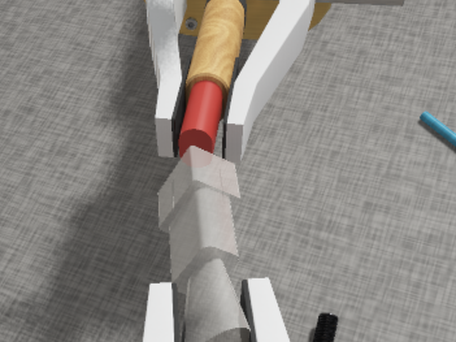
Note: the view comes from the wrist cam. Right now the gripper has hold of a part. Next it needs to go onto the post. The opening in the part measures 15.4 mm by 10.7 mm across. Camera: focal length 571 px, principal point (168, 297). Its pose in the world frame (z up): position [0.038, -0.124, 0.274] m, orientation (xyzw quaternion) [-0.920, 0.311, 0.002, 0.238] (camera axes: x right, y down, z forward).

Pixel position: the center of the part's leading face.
(195, 179)
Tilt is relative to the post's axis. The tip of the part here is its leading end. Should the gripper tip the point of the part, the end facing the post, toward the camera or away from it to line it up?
Toward the camera
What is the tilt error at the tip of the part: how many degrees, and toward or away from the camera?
8° away from the camera
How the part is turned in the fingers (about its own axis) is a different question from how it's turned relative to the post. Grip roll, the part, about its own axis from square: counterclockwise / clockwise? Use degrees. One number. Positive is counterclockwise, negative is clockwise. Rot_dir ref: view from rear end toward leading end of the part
-31
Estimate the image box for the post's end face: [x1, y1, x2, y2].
[178, 129, 212, 167]
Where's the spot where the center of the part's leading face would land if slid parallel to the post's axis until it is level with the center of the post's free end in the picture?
(201, 149)
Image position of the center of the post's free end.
(195, 149)
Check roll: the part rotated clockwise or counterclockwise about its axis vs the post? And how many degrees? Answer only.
31° clockwise
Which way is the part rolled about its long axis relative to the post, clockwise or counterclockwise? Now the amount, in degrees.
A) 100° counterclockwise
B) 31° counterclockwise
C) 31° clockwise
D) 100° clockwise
C
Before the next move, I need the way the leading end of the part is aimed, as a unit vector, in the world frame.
[0.51, 0.83, -0.21]
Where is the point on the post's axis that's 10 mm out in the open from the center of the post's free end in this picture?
(190, 174)
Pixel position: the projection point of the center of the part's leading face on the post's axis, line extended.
(189, 178)
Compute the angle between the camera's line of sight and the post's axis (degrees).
43
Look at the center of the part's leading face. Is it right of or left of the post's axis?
Right
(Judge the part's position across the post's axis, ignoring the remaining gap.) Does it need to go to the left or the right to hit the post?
left
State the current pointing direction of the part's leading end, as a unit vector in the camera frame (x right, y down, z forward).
[-0.03, -0.78, 0.63]
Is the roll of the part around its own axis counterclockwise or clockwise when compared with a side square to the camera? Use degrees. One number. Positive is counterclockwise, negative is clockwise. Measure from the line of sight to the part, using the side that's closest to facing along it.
-35
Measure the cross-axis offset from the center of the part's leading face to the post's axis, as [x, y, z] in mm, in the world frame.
[-1.3, 1.2, 0.0]
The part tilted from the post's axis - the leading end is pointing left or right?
Left
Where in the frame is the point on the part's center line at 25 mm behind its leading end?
(201, 246)
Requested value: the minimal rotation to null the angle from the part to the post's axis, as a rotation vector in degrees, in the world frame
[2, -4, -13]
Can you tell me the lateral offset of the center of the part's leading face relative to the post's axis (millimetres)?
1.8
